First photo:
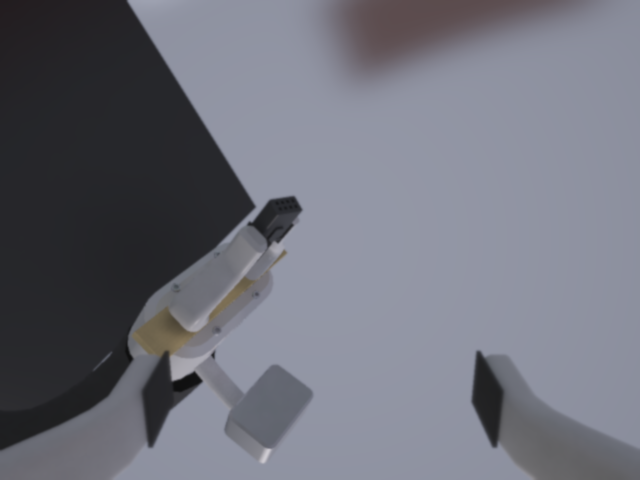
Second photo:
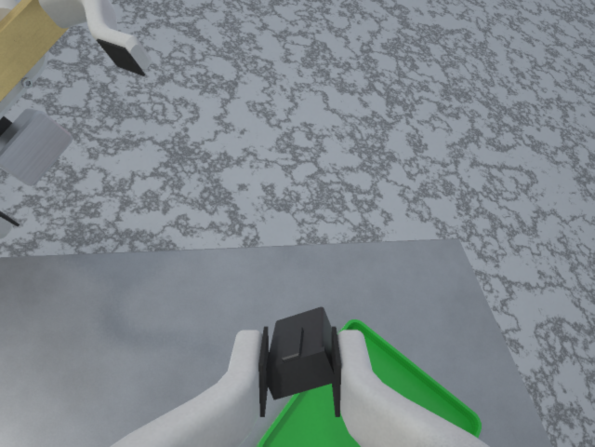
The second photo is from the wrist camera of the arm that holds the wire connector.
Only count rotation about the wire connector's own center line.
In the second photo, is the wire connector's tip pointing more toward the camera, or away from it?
away

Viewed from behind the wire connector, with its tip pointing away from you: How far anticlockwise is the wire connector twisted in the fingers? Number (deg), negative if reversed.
20.8
